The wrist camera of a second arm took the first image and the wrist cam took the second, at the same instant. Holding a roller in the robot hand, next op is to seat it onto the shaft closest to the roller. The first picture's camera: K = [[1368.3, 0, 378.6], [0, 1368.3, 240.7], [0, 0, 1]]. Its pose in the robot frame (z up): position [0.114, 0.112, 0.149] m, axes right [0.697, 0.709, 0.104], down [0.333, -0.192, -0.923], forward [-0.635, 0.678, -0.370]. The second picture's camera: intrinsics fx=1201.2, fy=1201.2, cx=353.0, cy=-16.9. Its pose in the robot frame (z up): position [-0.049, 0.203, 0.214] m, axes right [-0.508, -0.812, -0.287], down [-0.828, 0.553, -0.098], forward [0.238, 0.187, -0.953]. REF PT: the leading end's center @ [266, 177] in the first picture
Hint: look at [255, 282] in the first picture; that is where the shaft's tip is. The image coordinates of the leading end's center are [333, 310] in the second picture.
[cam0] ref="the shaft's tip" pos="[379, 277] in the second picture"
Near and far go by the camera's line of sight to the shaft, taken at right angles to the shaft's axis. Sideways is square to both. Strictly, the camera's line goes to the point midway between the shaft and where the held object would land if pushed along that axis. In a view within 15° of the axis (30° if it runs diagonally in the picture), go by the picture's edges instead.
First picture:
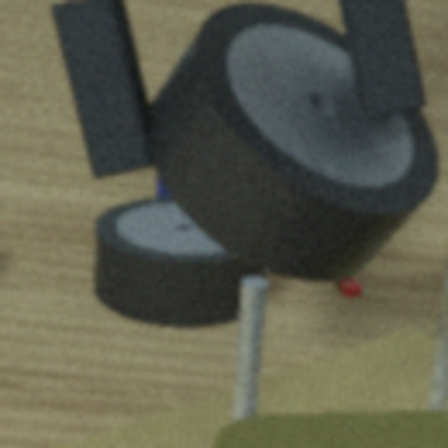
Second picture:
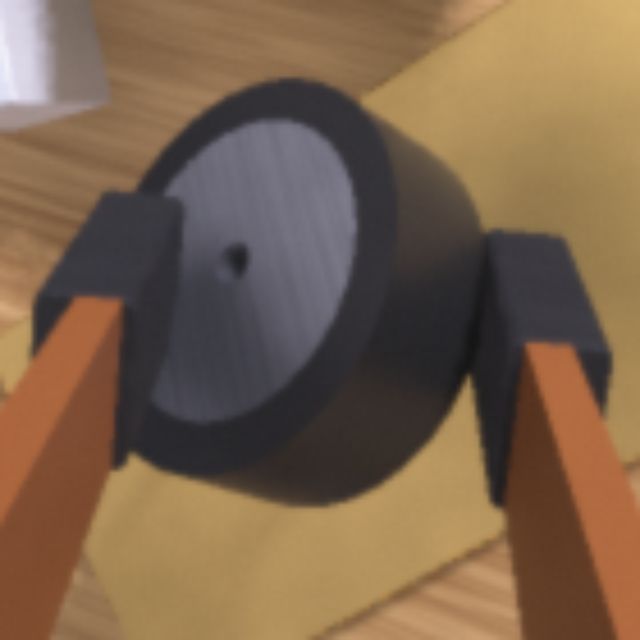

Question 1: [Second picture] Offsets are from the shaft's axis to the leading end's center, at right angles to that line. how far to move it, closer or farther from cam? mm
closer, 1.3 mm
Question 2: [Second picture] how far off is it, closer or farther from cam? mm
farther, 1.3 mm
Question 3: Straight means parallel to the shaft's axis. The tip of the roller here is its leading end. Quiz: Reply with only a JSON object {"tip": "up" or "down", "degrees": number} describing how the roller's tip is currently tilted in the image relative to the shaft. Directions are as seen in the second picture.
{"tip": "down", "degrees": 32}
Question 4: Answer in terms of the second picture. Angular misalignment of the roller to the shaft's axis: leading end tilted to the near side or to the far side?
near side
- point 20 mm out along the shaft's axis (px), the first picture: [263, 170]
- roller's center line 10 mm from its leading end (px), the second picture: [280, 284]
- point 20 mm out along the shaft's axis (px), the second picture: [334, 300]
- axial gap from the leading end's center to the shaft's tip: 18.3 mm
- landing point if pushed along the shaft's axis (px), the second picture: [374, 288]
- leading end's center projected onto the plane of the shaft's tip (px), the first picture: [258, 278]
